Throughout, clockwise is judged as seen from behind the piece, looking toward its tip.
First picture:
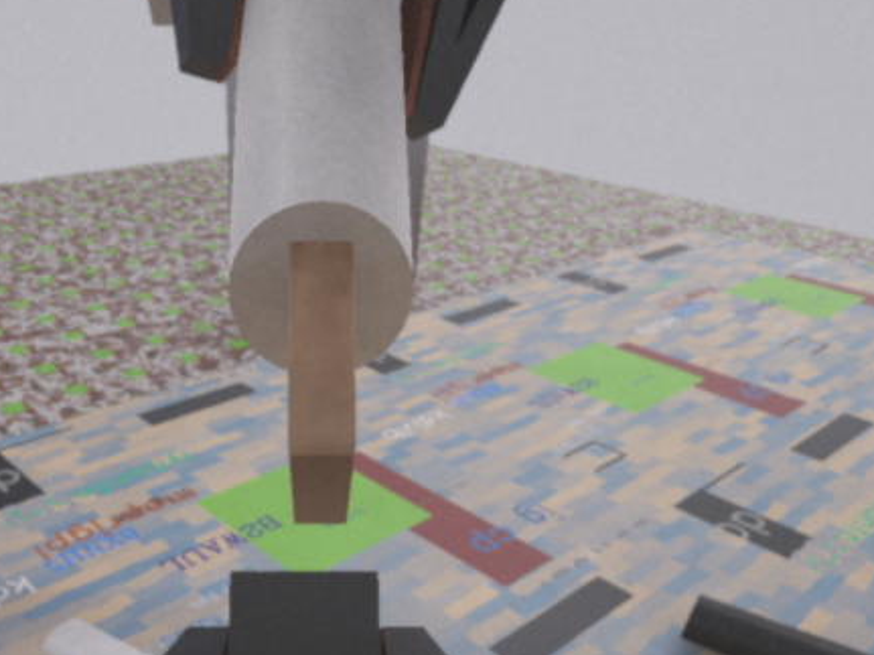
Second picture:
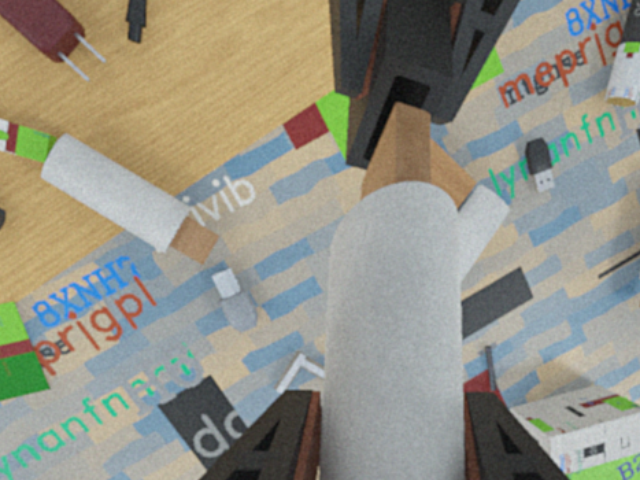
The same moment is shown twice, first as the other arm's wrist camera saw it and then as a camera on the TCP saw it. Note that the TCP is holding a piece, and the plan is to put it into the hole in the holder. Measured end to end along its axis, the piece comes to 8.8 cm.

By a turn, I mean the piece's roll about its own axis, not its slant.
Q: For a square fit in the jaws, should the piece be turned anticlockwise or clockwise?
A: Anticlockwise
